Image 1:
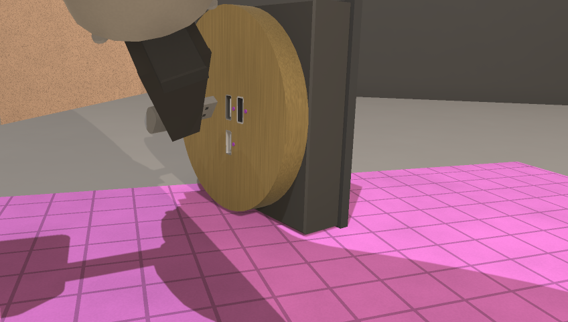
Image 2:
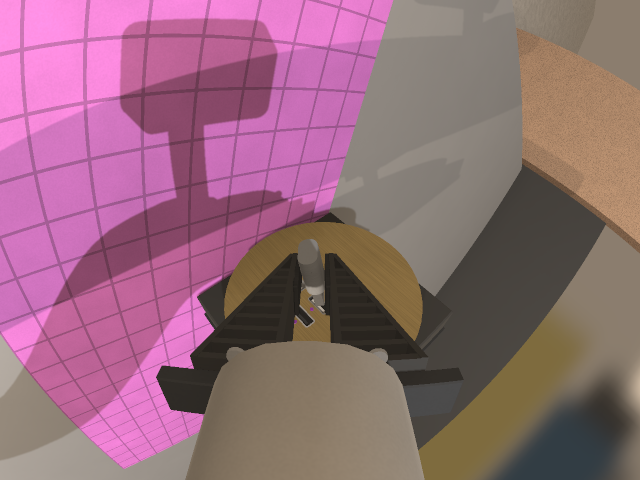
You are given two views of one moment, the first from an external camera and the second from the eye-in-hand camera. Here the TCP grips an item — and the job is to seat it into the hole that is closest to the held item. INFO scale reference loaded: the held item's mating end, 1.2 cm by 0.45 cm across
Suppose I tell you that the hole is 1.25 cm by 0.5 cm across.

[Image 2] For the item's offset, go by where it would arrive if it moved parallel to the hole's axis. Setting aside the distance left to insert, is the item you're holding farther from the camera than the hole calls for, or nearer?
Nearer
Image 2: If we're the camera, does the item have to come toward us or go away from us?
away from us
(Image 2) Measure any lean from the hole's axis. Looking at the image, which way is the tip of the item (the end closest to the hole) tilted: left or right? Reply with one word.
right
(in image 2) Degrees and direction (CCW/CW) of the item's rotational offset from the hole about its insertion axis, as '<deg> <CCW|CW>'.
41 CW
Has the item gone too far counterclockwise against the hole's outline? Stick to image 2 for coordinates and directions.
No
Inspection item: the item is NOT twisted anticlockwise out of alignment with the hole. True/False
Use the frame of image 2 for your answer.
True
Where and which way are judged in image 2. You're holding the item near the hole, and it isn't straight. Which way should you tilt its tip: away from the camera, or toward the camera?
away
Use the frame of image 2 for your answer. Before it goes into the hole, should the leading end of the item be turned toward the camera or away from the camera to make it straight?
away
